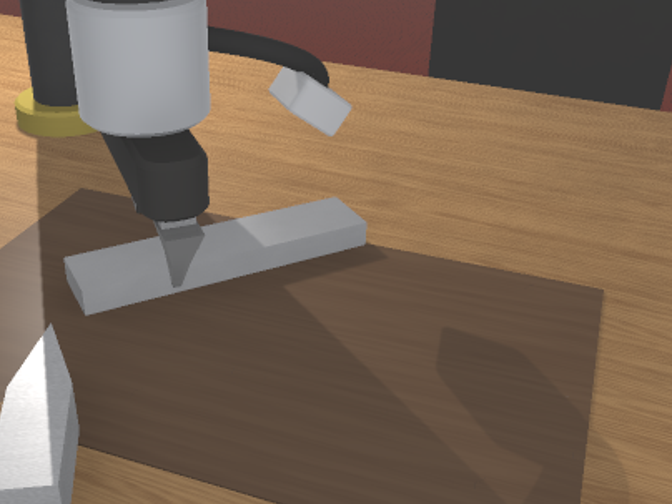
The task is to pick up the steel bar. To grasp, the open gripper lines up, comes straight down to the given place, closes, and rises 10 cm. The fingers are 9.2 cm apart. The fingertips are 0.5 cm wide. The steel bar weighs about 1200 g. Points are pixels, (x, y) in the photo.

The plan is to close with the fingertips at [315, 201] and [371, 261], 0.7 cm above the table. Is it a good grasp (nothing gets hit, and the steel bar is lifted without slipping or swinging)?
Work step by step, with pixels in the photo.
Way in: clear.
The fingers overlap it by 1.0 cm from their tips.
Width at the pads: 4.3 cm
Once gripped, the pads press on it head-on.
Weight: about 1200 g
Center of mass: [221, 250], 8.8 cm horizontally from the middle of where it's gripped
That's more twist than the pads can resist.
Answer: No
